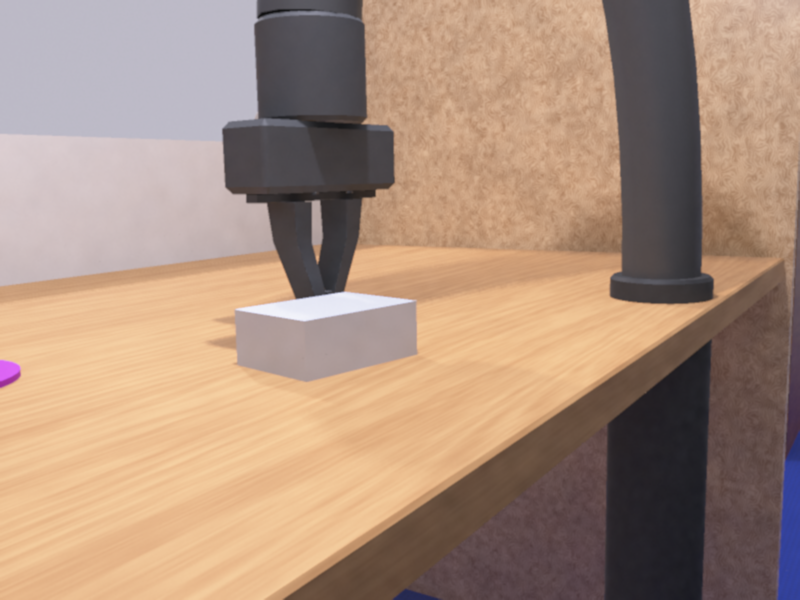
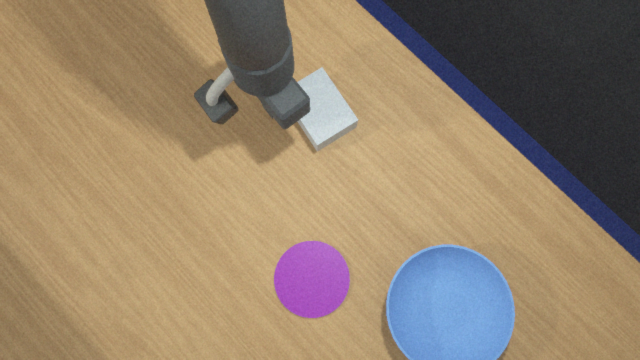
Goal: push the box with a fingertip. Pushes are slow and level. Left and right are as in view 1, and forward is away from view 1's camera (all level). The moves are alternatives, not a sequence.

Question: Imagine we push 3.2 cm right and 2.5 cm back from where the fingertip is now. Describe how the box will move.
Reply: It slides, and turns clockwise by about 25° (seen from above).

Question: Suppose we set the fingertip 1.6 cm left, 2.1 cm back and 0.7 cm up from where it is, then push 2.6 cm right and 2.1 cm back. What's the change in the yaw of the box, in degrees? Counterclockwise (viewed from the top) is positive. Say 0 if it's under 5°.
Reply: -6

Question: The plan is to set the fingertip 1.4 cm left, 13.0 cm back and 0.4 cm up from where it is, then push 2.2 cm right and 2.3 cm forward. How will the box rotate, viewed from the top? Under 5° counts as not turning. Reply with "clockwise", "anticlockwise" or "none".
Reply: anticlockwise

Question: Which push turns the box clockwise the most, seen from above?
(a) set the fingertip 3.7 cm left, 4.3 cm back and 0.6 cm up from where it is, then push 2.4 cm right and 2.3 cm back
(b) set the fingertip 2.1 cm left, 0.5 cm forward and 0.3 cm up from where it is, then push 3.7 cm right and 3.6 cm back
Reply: (b)
